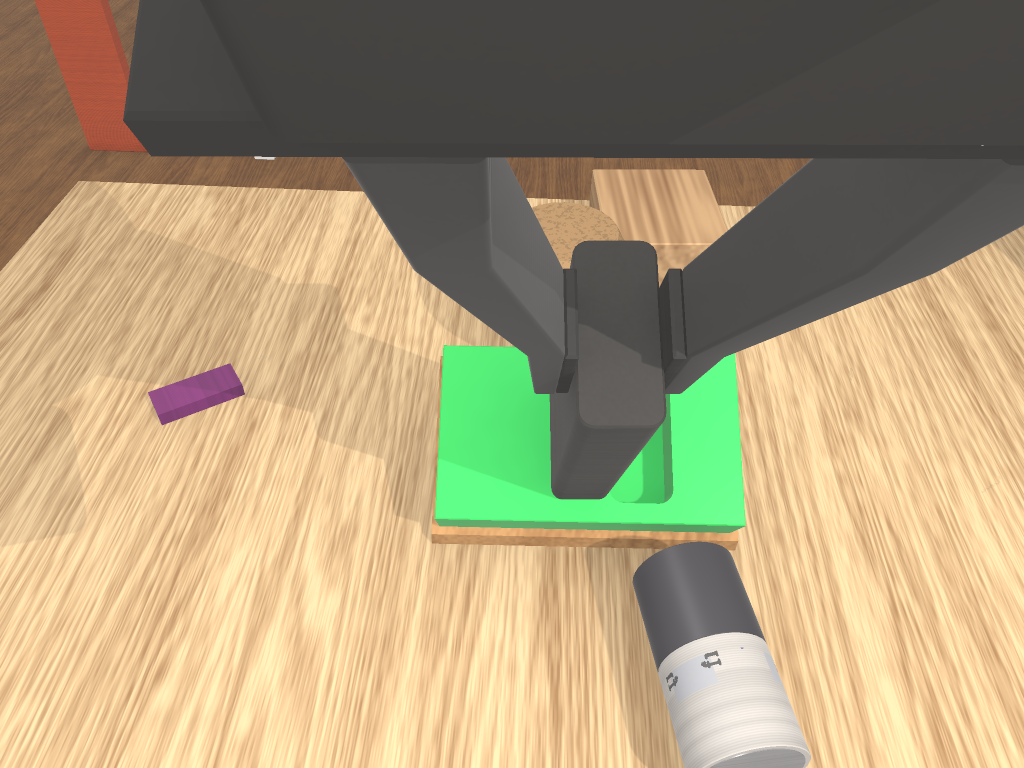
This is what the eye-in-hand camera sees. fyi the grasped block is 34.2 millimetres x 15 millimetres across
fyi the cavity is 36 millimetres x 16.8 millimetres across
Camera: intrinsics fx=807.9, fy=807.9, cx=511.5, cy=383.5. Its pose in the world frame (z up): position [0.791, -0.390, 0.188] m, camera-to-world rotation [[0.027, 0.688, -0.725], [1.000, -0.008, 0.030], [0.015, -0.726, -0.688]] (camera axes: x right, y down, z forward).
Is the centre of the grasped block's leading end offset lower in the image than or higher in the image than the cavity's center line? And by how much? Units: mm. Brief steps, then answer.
Leading end at (578, 435), cavity at (639, 435)
Gap along the axis ≈ 1.2 mm
Pushed straight in, it lands at (578, 436)
Its miss has a component of 0.6 px toward the bottom of the picture
Scale that way ≈ 3.67 px/mm
Offset = 0.6 / 3.67 = 0.2 mm
Answer: 0.2 mm lower
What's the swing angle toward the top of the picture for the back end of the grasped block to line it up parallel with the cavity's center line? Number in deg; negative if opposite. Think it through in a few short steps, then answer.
Leading end at (578, 435)
50 mm back along its center line: (599, 380)
If it were straight, that would be at (598, 379)
The difference has a component of 1.3 px toward the bottom of the picture
At about 4.66 px/mm, that's 1.3 / 4.66 = 0.3 mm
Its back end leans asin(0.3 / 50) = 0° that way
Answer: 0
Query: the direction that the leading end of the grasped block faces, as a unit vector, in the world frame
[-0.50, 0.02, -0.87]
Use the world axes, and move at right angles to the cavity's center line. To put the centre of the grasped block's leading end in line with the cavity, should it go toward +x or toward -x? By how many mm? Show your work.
Move to the right ≈ 16.5 mm, along [0.03, 1.00, 0.01]
Move toward the bottom of the picture ≈ -0.2 mm, along [0.87, -0.02, -0.49]
x: 16.5 × 0.03 + -0.2 × 0.87 = 0.3 mm
Answer: 0.3 mm +x
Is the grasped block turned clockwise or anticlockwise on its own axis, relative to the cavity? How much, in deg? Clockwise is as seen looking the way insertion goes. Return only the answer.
1 degree anticlockwise
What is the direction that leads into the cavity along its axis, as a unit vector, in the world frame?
[-0.49, 0.02, -0.87]
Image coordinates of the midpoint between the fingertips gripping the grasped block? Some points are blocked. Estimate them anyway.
(607, 353)
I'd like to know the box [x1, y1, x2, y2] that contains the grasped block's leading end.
[550, 375, 607, 498]
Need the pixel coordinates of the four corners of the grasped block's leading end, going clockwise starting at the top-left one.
(550, 375), (602, 375), (607, 498), (553, 498)
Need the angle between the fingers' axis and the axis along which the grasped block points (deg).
2
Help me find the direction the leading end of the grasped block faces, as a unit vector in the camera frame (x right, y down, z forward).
[-0.01, 0.29, 0.96]
